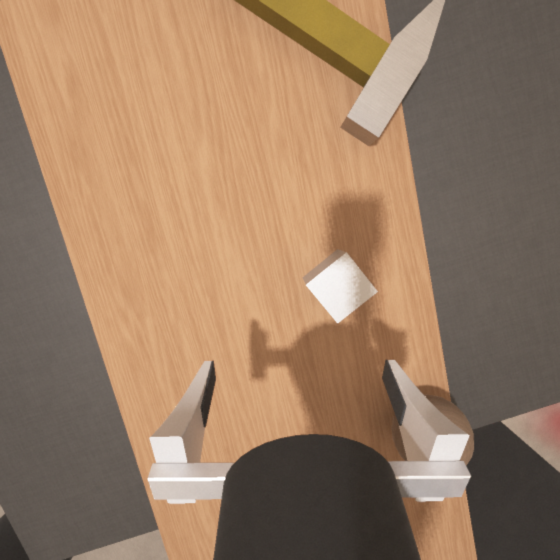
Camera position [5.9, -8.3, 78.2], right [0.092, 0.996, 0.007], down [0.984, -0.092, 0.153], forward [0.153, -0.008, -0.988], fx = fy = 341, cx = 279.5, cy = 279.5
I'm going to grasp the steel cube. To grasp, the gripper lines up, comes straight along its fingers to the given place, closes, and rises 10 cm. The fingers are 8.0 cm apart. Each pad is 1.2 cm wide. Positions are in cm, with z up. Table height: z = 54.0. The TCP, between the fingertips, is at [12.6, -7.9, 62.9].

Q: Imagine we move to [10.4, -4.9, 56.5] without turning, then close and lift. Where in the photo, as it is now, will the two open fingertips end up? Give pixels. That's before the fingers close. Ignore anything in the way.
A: [275, 292] and [398, 291]

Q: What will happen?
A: It's held firmly, and lifts cleanly.

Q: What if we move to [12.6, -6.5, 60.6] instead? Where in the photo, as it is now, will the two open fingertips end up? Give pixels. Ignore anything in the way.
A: [247, 350] and [395, 349]

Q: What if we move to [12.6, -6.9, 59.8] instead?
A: [242, 345] and [384, 344]

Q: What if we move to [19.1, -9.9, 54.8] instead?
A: [218, 409] and [326, 409]

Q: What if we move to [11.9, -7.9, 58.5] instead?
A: [226, 327] and [360, 327]
